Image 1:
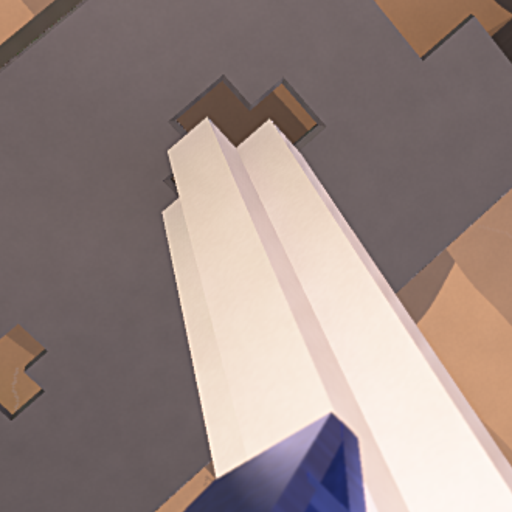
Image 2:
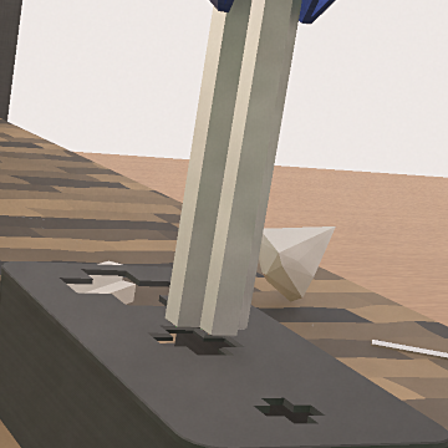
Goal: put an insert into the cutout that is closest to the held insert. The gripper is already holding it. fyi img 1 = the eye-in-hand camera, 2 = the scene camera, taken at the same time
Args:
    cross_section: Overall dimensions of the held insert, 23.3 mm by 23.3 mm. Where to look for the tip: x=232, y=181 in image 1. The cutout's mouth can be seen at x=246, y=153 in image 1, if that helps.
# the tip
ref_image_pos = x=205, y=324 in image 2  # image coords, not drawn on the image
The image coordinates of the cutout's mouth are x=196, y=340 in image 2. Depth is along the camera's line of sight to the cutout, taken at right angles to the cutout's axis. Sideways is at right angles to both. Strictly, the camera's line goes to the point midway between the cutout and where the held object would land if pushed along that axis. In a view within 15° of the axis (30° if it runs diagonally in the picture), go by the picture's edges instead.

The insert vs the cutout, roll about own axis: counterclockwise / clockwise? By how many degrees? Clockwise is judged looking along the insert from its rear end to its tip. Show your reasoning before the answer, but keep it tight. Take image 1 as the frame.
Across its tip, its midline runs from x=180, y=226 to x=282, y=137
Matched to the cutout, that would run from x=180, y=226 to x=282, y=137
So it's rolled about 0°
Final answer: 0°

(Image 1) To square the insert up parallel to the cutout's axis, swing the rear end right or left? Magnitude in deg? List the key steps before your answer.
Tip at x=232, y=181
50 mm back along its center line: x=288, y=315
If it were straight, that would be at x=284, y=317
The difference has a component of 5.3 px right
At about 8.37 px/mm, that's 5.3 / 8.37 = 0.6 mm
Its rear end leans asin(0.6 / 50) = 1° that way, so its tip points left
Final answer: Left, 1°

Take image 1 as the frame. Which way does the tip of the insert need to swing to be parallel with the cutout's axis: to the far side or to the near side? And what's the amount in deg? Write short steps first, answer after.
If it were straight, the insert would be seen about 21° from end-on
It's seen about 21° from end-on
Its rear end leans 21 - 21 = 0°
Final answer: 0°

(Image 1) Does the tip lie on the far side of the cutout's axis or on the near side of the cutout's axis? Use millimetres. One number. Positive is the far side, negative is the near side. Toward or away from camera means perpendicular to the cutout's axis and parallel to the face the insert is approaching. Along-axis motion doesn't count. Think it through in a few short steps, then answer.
Image 1: tip at x=232, y=181, cutout at x=246, y=153
Image 2: tip at x=205, y=324, cutout at x=196, y=340
Let g be the gap along the axis, d the offset away from image 1's camera, and s the offset to the right in image 1
s ≈ -4.0 mm
In image 1 it looks 3.3 mm out along the axis: 0.34 g + 0.94 d + 0.03 s = 3.3
In image 2 it looks 5.0 mm out along the axis: 0.96 g + 0.05 d + 0.28 s = 5.0
Solving: g = 6.3 mm, d = 1.4 mm
Final answer: 1.4
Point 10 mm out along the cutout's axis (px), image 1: x=254, y=171
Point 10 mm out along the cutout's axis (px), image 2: x=201, y=308
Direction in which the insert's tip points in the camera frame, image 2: [-0.15, 0.97, 0.19]
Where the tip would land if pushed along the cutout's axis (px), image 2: x=202, y=344
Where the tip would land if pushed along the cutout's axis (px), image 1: x=227, y=169
